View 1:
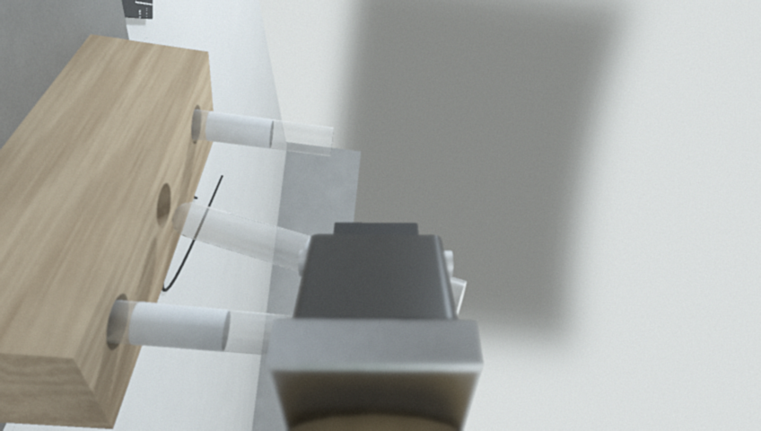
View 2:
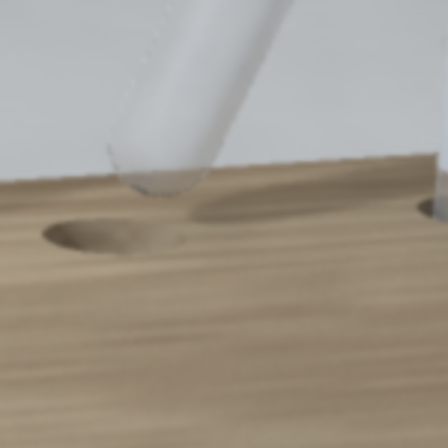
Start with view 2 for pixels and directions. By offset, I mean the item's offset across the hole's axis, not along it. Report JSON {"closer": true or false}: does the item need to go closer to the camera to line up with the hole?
{"closer": true}

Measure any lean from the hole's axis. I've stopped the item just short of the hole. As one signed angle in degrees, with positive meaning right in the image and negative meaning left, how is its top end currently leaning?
22°

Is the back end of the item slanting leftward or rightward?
It slants rightward.

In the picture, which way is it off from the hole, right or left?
right

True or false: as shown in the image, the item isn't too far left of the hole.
True
